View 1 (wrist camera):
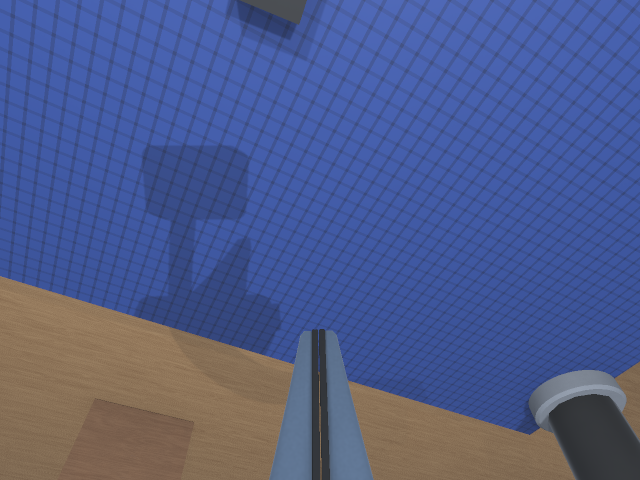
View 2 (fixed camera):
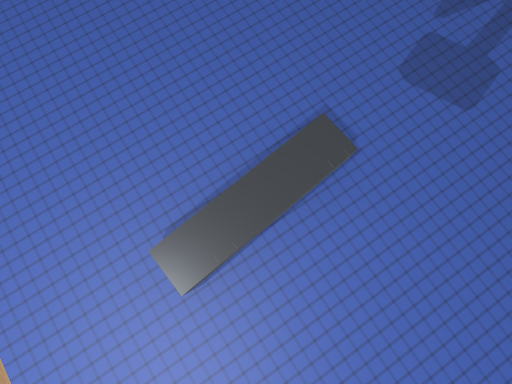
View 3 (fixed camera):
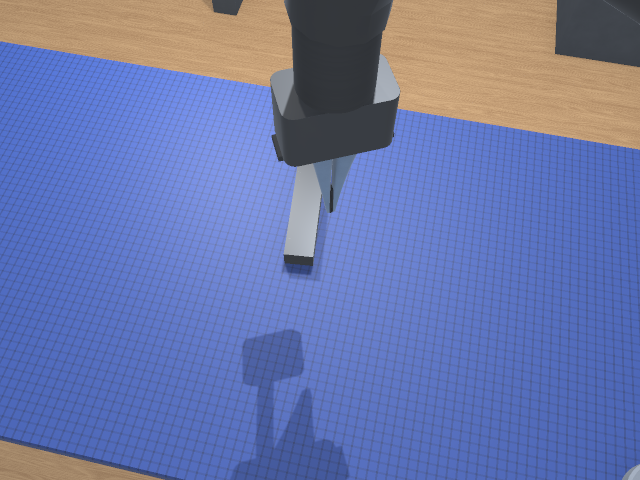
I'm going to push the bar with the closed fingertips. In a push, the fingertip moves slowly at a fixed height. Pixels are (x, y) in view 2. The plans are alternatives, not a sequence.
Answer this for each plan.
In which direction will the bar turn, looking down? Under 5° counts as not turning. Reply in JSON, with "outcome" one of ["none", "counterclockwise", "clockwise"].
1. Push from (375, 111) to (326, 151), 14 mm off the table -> {"outcome": "none"}
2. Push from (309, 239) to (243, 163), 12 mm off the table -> {"outcome": "counterclockwise"}
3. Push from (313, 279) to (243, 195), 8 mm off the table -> {"outcome": "clockwise"}
